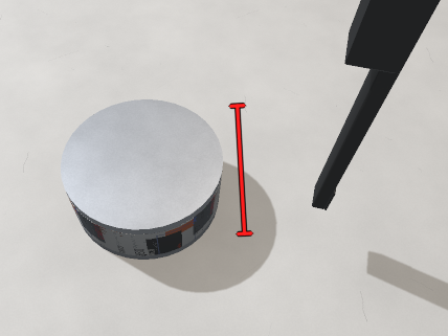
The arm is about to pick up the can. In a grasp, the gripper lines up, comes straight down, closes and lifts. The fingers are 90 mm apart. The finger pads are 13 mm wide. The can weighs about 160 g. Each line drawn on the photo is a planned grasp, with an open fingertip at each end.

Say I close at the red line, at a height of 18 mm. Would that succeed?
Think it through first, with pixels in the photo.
Open fingertips: (244, 233) and (237, 105)
Way in: clear.
Between the pads: nothing. They close 5 mm to the side of it.
Answer: No.
